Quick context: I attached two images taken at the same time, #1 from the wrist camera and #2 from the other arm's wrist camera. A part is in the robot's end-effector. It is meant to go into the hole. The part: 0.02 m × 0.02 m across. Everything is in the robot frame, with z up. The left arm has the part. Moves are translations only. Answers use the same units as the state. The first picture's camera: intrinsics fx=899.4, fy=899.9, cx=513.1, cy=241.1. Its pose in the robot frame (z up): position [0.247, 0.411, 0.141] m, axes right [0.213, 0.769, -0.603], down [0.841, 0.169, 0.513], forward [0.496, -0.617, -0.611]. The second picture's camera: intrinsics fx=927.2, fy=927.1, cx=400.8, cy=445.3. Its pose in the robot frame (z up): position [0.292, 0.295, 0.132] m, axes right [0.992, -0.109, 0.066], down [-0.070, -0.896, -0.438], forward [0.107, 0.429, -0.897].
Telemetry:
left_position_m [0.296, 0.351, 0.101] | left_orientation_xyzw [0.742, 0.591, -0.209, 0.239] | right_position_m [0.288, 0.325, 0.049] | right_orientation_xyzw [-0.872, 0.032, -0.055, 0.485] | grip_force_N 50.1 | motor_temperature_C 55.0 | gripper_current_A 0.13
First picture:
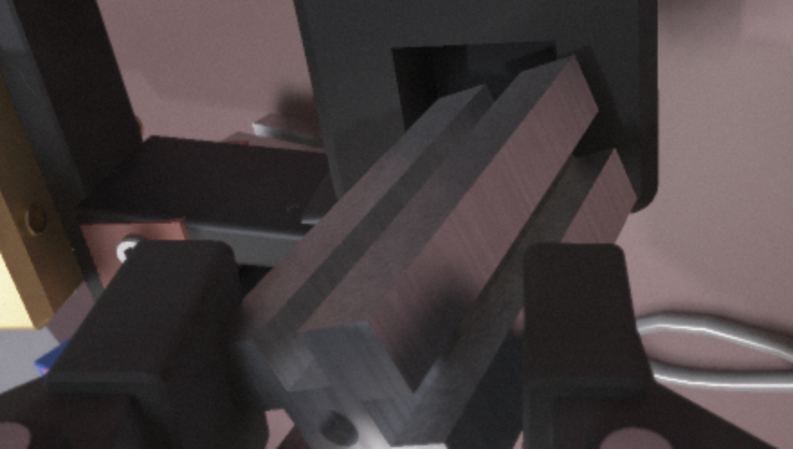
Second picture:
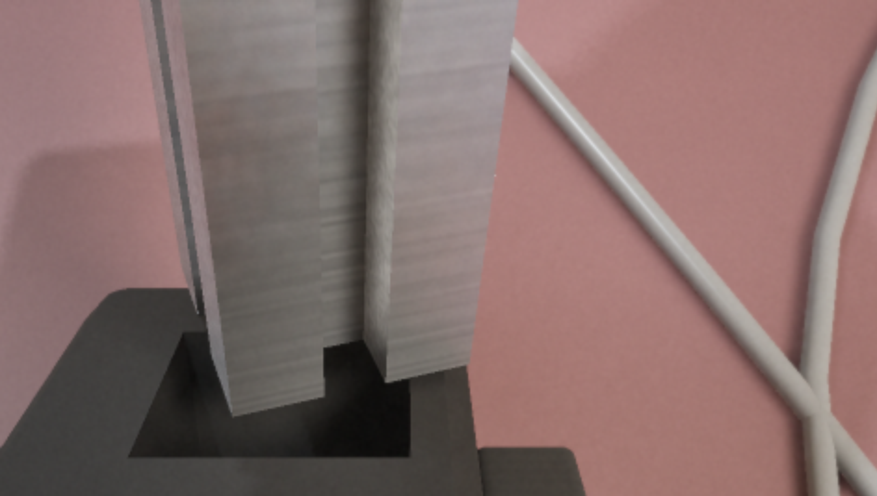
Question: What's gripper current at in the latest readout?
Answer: 0.13 A
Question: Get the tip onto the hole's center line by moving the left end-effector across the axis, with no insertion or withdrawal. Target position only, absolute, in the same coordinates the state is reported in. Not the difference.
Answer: [0.293, 0.345, 0.105]
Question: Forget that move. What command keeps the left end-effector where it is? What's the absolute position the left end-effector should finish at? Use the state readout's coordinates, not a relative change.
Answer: [0.296, 0.351, 0.101]
